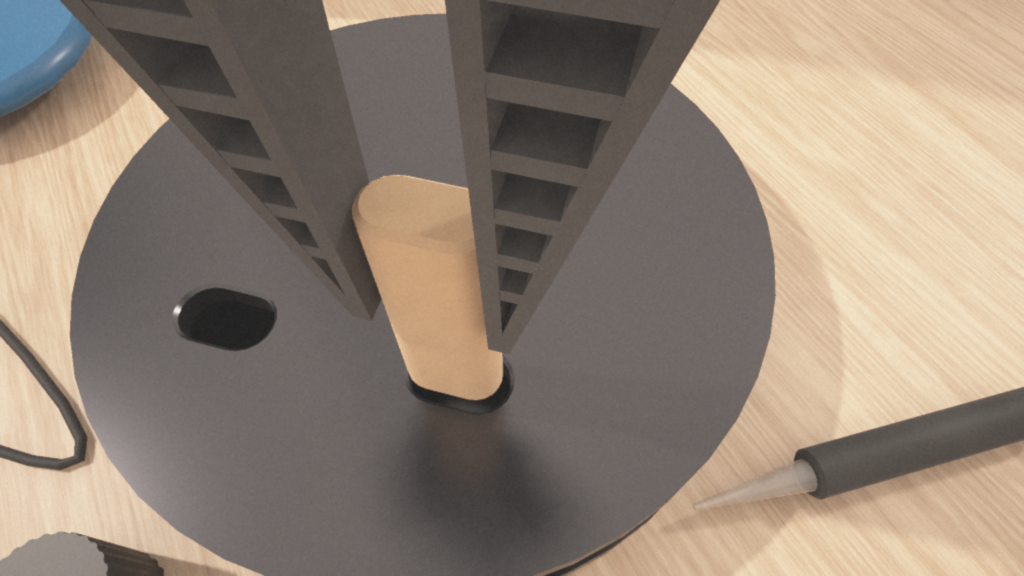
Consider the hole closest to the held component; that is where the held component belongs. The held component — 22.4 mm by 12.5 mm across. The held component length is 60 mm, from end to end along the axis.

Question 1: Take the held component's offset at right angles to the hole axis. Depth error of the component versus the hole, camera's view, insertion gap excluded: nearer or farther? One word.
nearer
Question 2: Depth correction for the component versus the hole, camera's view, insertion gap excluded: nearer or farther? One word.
farther
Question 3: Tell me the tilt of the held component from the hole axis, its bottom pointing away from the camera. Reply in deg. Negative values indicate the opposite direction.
0
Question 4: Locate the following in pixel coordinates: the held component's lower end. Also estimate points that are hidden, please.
(455,371)
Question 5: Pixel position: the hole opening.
(459,375)
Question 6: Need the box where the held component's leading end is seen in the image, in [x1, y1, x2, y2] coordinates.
[414, 347, 497, 396]
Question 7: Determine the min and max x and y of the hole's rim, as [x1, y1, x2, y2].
[408, 341, 510, 411]
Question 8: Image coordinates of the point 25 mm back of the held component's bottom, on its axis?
(445,320)
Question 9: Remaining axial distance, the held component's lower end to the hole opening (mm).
5.8 mm
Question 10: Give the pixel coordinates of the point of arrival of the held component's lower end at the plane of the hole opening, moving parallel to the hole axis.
(457,380)
